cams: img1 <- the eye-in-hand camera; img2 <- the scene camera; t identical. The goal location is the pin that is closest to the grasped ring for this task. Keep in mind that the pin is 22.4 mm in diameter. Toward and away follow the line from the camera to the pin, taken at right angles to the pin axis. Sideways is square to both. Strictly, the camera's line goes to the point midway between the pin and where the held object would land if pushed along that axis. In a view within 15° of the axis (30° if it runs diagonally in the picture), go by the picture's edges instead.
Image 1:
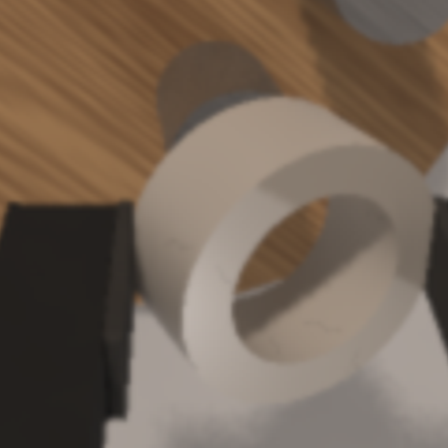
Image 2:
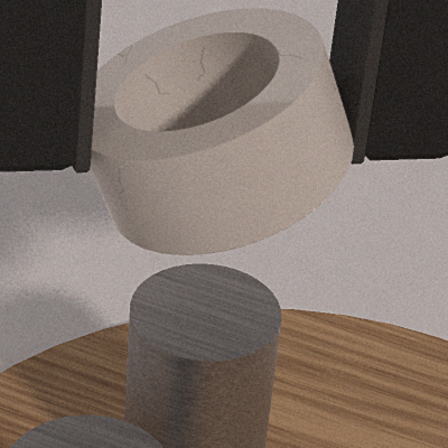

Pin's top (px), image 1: (242, 161)
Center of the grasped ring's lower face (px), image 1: (253, 223)
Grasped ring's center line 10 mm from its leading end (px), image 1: (293, 259)
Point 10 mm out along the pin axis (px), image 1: (252, 184)
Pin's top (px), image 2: (206, 310)
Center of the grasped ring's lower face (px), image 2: (231, 175)
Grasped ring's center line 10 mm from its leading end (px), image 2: (209, 116)
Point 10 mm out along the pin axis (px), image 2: (210, 256)
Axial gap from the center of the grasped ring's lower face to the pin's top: 23.8 mm
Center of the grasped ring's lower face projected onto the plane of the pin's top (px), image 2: (218, 307)
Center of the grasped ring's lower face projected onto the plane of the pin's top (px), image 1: (229, 163)
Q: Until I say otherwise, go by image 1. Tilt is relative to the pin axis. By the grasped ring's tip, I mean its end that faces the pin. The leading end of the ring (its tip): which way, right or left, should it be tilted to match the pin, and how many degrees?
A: Right, 16°
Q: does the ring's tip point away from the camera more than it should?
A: no
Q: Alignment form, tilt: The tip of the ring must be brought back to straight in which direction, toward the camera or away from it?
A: The tip must be brought back 14° away from the camera.
